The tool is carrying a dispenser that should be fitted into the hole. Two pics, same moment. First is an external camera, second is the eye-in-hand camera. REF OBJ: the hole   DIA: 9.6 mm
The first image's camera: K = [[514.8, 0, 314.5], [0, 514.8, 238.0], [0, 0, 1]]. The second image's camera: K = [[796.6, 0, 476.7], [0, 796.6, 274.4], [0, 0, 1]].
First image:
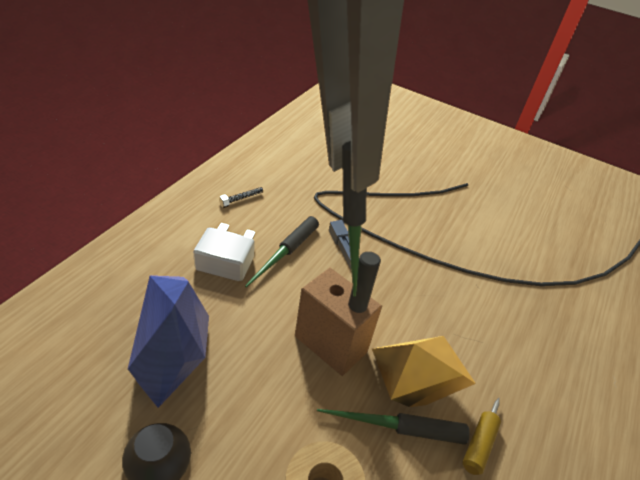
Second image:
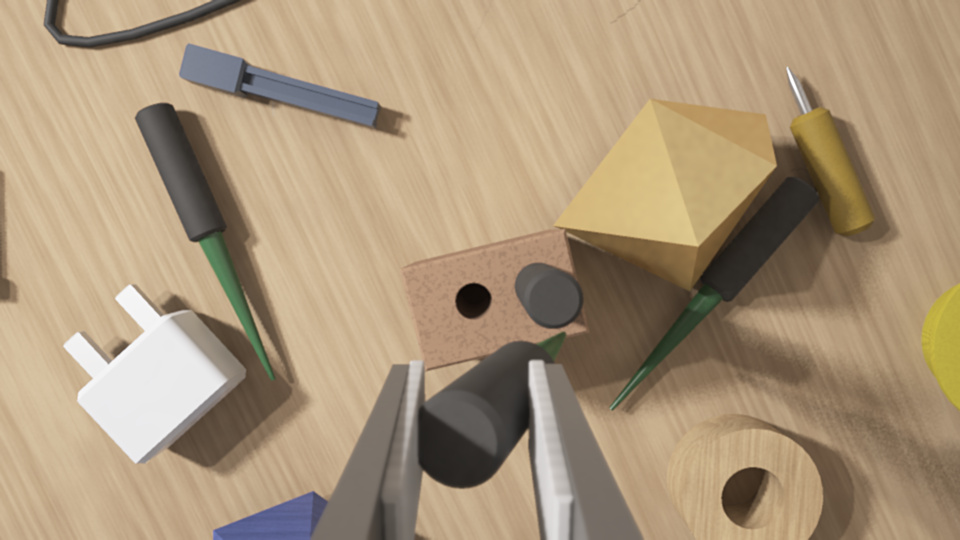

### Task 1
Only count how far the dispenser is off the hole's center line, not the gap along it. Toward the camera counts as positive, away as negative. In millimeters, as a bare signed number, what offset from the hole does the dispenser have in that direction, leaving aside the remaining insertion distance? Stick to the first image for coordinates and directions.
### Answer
18.8
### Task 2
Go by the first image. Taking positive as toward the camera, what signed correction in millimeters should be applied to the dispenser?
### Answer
-18.8 mm
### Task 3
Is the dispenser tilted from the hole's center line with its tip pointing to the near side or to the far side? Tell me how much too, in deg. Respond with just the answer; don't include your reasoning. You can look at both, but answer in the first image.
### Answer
9° to the near side
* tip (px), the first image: [354, 295]
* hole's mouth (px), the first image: [336, 290]
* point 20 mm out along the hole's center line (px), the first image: [341, 268]
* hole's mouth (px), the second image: [473, 301]
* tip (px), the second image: [563, 334]
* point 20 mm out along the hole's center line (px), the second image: [473, 308]
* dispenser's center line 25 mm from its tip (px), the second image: [546, 351]
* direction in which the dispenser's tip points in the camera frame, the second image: [0.25, -0.07, 0.97]
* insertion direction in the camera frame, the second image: [0.00, -0.05, 1.00]
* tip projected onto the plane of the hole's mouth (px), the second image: [554, 324]
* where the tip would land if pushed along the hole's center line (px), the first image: [348, 317]
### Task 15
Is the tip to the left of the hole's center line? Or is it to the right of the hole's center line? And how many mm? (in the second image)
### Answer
21.0 mm right
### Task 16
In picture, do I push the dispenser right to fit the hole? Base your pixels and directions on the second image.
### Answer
No
